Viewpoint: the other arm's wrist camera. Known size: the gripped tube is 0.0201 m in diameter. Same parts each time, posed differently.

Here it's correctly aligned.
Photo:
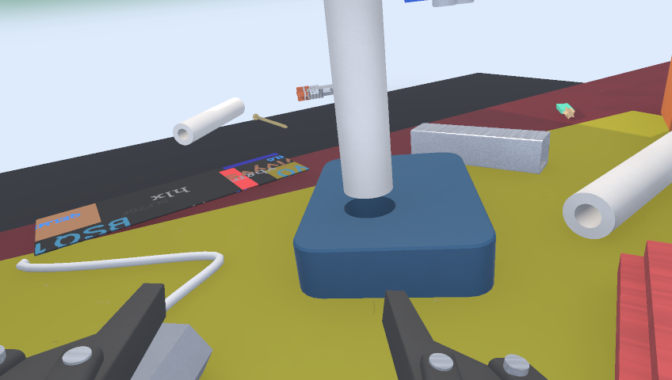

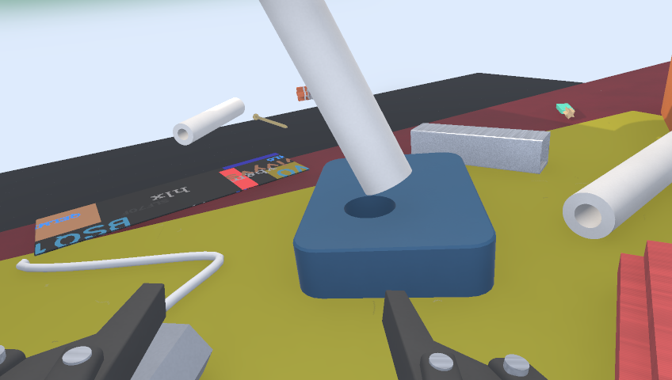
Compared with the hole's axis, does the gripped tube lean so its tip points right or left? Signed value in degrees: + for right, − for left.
+23

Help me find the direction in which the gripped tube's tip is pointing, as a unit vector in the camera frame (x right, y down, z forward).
[0.48, 0.85, 0.21]

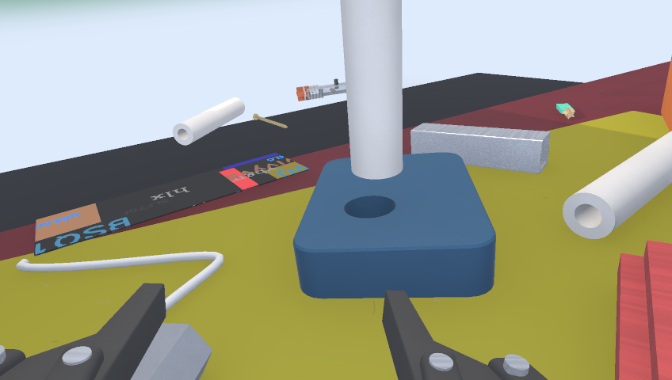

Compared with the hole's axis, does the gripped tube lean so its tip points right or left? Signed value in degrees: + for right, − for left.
-2

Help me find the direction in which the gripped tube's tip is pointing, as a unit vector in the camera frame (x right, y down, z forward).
[0.08, 0.89, 0.46]

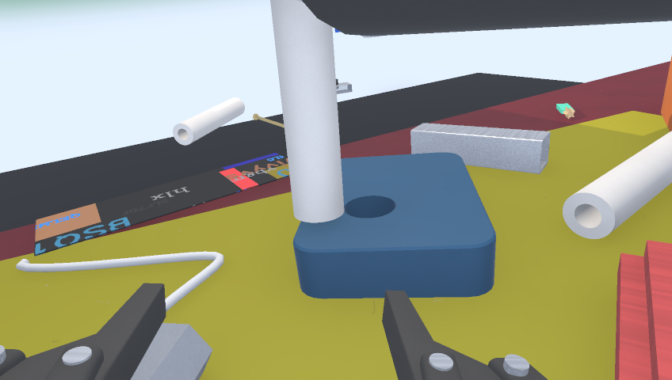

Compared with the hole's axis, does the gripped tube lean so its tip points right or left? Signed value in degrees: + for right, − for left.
-2

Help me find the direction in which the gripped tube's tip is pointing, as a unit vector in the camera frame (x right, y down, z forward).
[0.07, 0.93, 0.35]

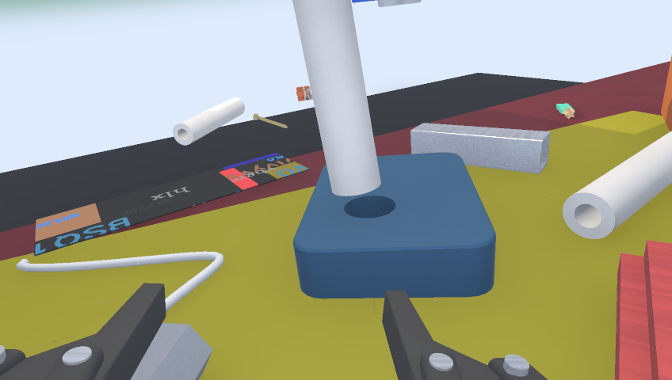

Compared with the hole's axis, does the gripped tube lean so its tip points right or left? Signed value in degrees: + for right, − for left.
+5

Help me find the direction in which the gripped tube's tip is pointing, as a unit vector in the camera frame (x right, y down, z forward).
[0.19, 0.92, 0.33]

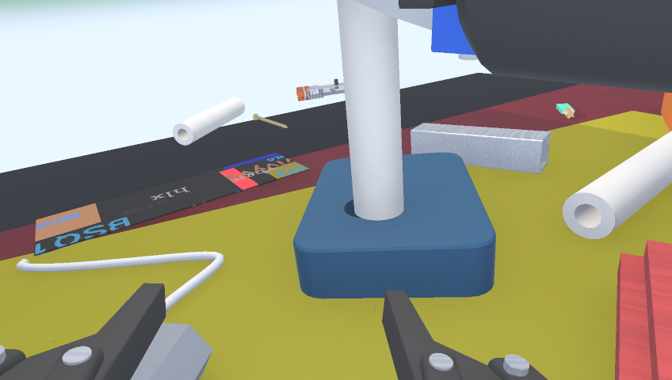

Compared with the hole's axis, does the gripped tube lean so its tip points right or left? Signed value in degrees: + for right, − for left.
-1

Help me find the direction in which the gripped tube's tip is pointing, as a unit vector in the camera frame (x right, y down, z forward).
[0.09, 0.92, 0.38]
